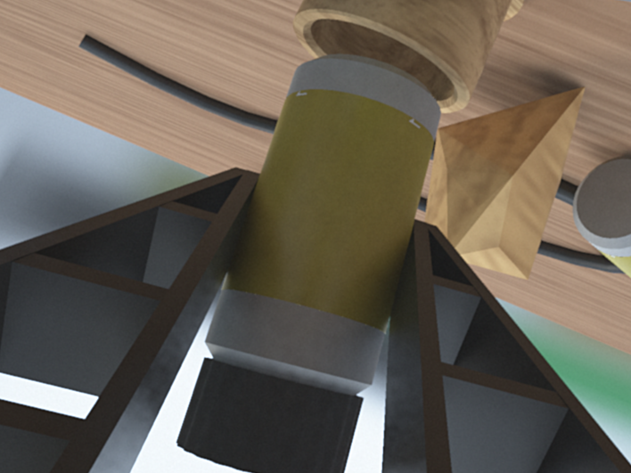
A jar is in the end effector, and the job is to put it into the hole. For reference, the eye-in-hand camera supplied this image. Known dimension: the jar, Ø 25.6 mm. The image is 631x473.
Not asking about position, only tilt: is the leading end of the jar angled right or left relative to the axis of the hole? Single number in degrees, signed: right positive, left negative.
-8
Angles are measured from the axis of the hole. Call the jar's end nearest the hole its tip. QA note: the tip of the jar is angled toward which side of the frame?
Left
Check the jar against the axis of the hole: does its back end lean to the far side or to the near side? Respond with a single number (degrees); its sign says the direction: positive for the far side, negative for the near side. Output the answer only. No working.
-6
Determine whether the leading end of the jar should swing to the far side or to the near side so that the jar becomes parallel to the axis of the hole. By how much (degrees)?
6 deg to the near side
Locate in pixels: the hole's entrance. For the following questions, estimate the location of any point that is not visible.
[379, 67]
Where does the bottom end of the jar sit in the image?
[370, 86]
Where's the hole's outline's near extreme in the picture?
[392, 40]
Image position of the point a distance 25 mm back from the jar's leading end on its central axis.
[329, 225]
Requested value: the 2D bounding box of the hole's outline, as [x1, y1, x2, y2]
[308, 22, 451, 105]
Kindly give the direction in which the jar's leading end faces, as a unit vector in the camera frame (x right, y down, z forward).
[0.24, -0.92, 0.30]
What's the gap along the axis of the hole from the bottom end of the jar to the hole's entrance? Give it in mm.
3.9 mm
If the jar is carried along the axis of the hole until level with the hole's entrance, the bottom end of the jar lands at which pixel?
[379, 67]
